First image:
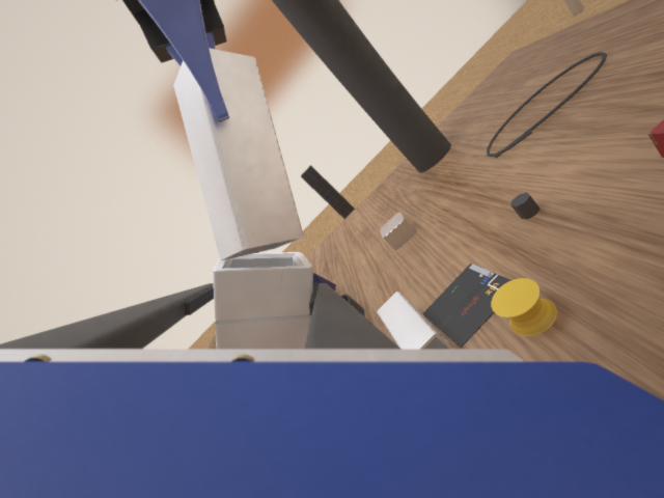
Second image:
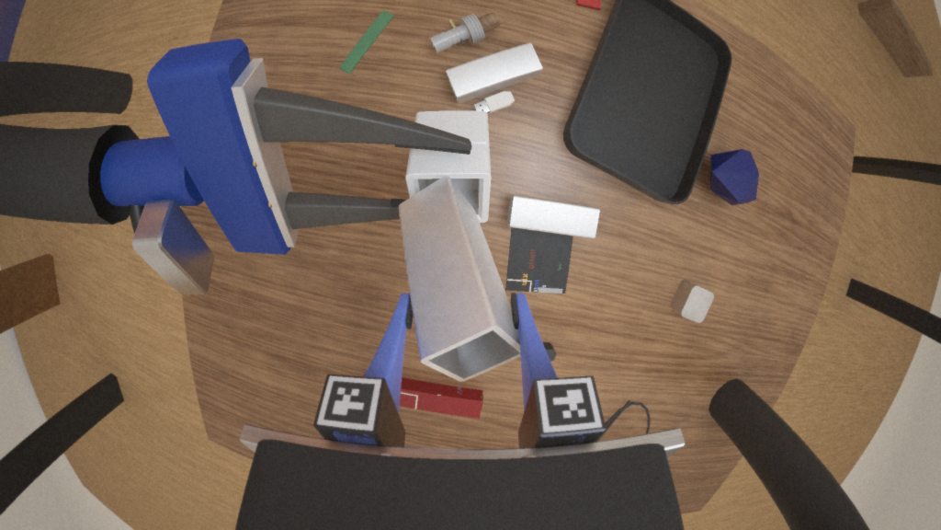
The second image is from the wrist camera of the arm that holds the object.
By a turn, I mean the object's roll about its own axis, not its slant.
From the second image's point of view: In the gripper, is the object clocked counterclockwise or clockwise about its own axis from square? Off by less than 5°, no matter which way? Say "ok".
Counterclockwise
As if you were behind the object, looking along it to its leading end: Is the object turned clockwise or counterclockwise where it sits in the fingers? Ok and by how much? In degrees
Counterclockwise, 28.8°
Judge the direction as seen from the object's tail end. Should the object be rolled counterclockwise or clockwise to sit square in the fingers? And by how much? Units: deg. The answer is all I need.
Clockwise, 28.8°
